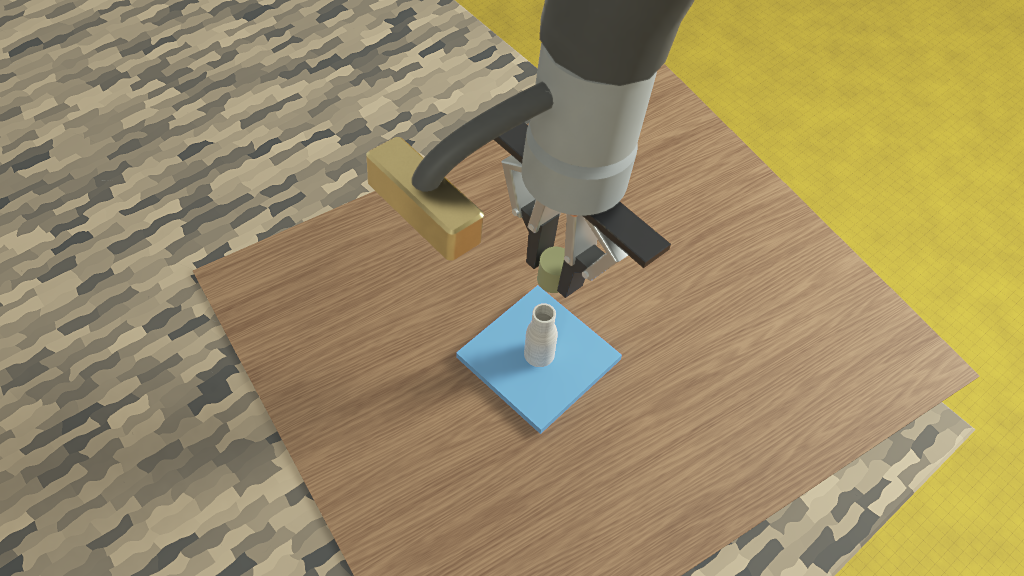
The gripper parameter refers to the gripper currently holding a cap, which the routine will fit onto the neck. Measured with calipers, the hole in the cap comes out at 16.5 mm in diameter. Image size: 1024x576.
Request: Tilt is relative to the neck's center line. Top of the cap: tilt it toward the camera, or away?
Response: Away
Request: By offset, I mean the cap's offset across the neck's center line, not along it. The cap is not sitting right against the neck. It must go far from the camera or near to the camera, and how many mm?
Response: Near to the camera, by 9.9 mm.
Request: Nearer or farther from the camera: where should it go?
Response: nearer
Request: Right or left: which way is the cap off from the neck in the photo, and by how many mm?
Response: Right, 3.0 mm
